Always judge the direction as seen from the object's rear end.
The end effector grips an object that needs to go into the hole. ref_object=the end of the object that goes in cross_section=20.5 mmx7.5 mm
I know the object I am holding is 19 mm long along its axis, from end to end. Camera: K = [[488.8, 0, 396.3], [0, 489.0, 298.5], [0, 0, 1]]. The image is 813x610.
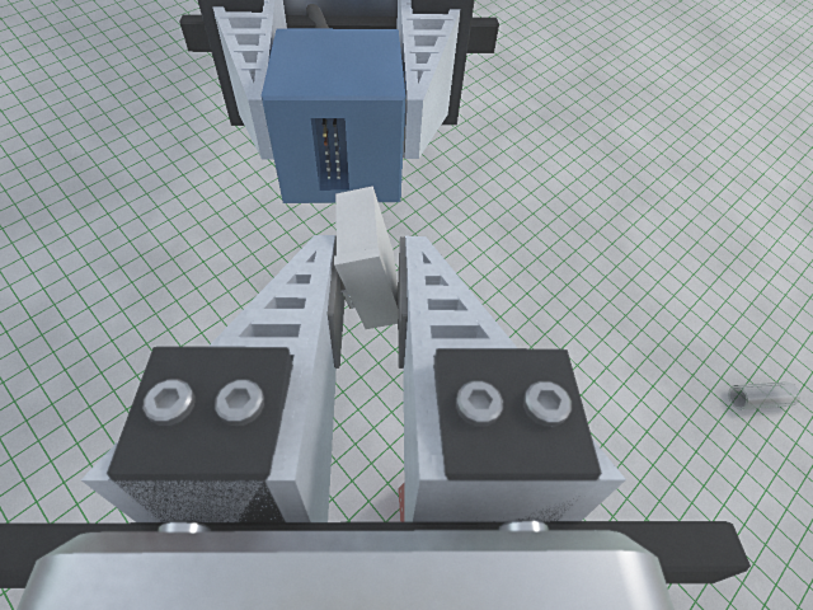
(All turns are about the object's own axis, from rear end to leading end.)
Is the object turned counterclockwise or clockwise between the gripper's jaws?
counterclockwise
